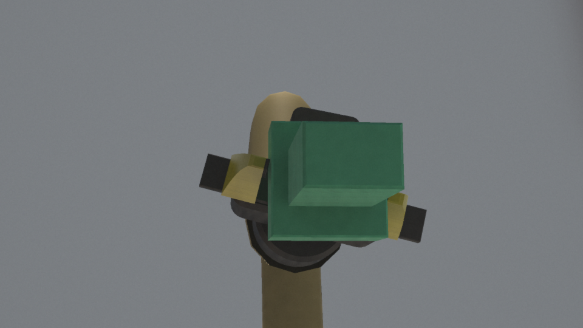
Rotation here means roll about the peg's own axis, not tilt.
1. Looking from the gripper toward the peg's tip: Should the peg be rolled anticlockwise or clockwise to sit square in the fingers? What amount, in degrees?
14° anticlockwise
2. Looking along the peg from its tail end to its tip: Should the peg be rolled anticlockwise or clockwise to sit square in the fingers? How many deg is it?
14° anticlockwise
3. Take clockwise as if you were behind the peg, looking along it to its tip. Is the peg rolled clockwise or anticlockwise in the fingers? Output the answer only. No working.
clockwise
